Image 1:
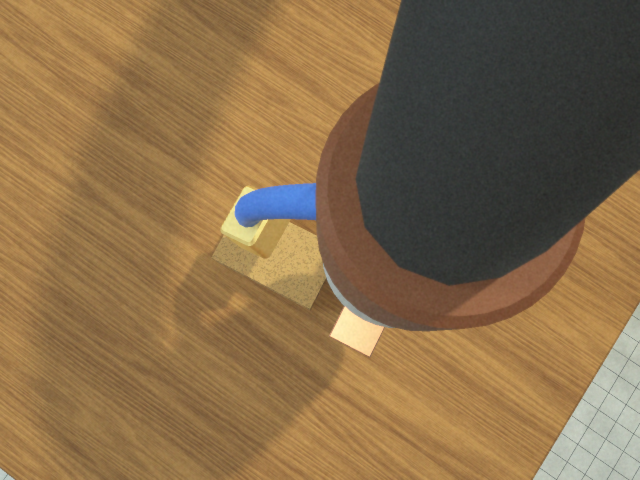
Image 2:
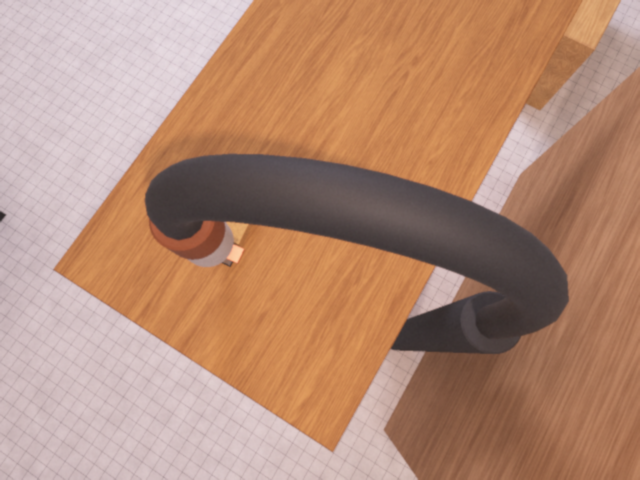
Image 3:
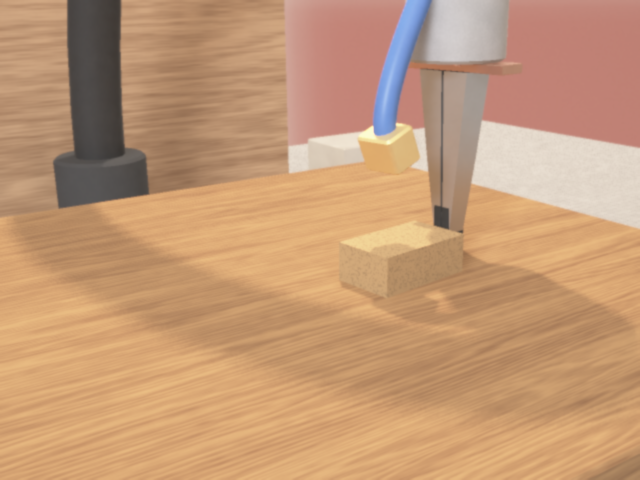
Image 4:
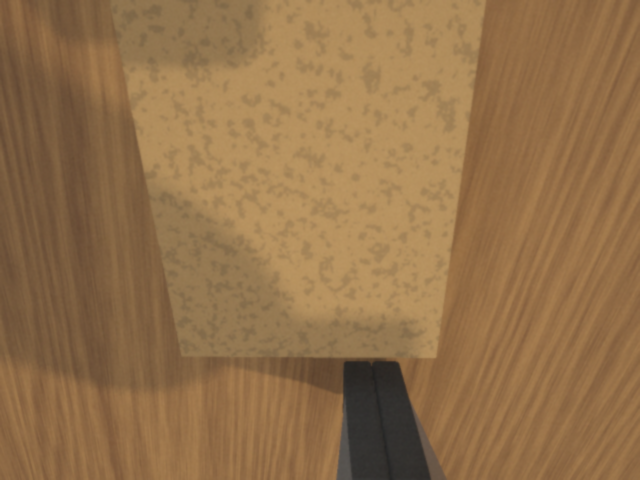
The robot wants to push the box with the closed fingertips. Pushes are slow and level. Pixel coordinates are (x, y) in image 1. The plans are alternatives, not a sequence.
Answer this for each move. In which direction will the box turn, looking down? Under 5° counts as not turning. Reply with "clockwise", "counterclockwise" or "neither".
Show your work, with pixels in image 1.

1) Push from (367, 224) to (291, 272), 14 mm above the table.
Center of mass: (277, 255)
Looking along the push, its line passes 14 mm left of the center of mass.
Pushing on the left turns it clockwise.
Answer: clockwise

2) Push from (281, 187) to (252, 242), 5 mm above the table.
Center of mass: (277, 255)
Looking along the push, its line passes 20 mm right of the center of mass.
Pushing on the right turns it counterclockwise.
Answer: counterclockwise

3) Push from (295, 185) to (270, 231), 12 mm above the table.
Center of mass: (277, 255)
Looking along the push, its line passes 11 mm right of the center of mass.
Pushing on the right turns it counterclockwise.
Answer: counterclockwise
